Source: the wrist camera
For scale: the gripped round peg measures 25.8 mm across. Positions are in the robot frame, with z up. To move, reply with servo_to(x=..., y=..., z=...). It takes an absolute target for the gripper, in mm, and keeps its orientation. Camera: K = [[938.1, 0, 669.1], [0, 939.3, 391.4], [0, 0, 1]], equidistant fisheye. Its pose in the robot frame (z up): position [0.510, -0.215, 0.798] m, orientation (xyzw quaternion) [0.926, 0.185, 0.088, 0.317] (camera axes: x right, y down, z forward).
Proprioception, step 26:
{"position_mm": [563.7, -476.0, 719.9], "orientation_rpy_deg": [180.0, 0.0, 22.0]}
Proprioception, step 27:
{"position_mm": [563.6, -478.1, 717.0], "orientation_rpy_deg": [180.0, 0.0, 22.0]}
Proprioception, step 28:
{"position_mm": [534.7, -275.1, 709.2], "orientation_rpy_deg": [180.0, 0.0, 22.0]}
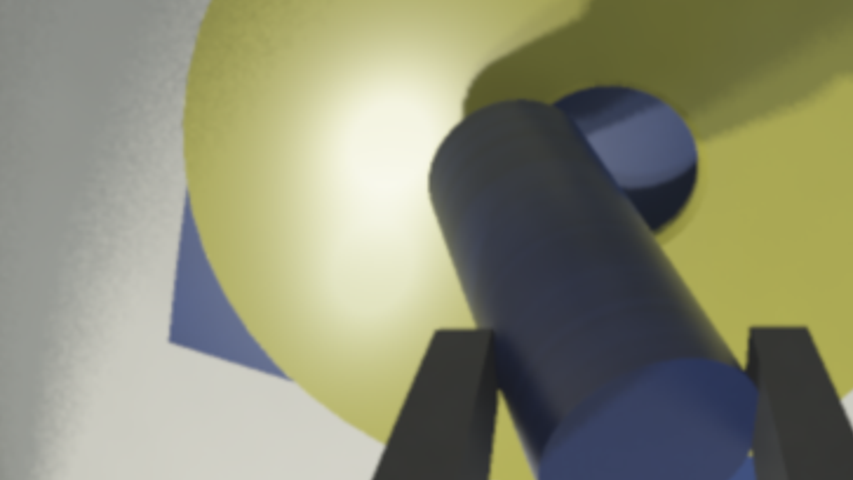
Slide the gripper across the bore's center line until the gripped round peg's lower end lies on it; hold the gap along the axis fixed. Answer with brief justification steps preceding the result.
Now at [534.7, -275.1, 709.2]
Move by [15.4, 2.1, 0.0]
x: 534.7 + 15.4 = 550.1
y: -275.1 + 2.1 = -273.0
z: 709.2 + 0.0 = 709.2
Answer: servo_to(x=550.1, y=-273.0, z=709.2)

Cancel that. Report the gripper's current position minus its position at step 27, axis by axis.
[-28.9, 203.0, -7.8]

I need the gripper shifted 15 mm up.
servo_to(x=534.7, y=-275.1, z=724.2)
